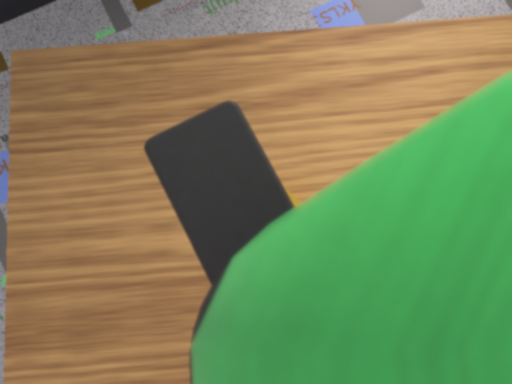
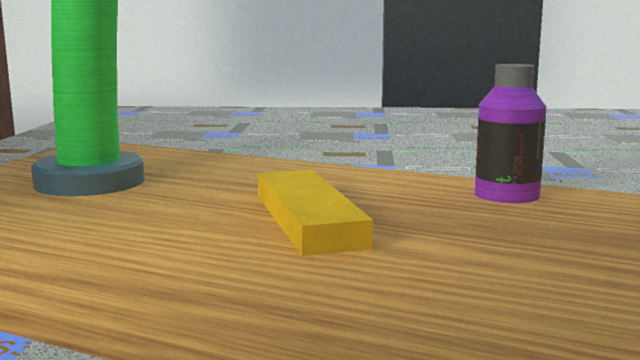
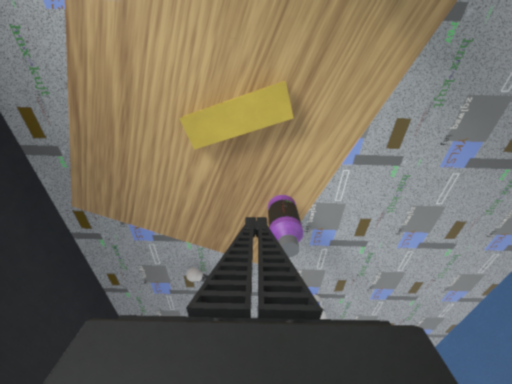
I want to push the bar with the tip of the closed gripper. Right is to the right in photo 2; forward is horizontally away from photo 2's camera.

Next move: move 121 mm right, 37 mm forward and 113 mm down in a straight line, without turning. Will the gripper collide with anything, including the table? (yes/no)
yes
